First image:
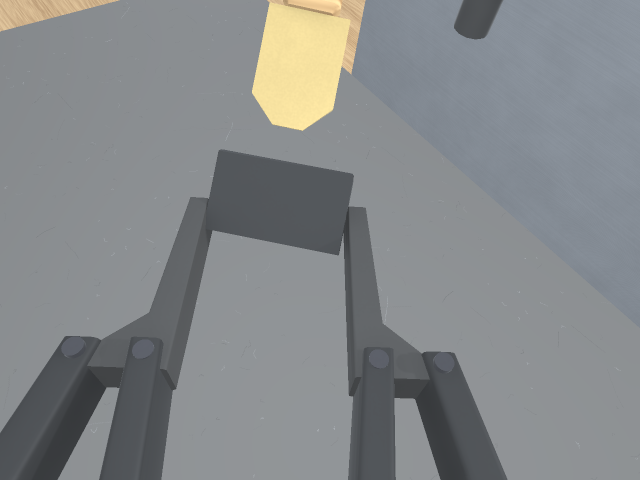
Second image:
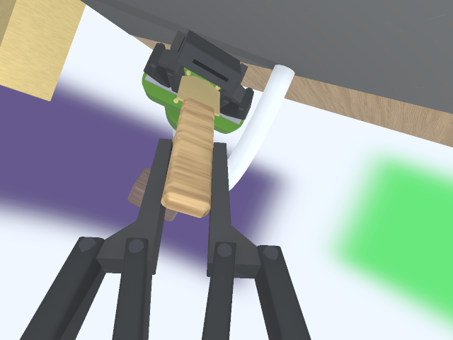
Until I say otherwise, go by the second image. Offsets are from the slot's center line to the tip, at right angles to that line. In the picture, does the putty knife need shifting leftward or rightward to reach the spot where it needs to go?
It needs shifting rightward.
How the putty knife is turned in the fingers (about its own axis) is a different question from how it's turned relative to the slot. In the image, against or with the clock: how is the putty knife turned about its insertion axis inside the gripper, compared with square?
with the clock
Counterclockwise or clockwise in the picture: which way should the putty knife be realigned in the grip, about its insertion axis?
counterclockwise
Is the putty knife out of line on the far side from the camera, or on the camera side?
On the far side from the camera, 2.0 mm.
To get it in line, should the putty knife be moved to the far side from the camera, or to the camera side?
To the camera side, 2.0 mm.
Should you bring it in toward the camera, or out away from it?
In toward the camera
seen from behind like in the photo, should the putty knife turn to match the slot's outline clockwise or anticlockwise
clockwise
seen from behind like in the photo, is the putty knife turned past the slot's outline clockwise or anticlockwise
anticlockwise
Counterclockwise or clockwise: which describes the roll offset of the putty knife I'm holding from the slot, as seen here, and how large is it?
Counterclockwise, 5.7°.
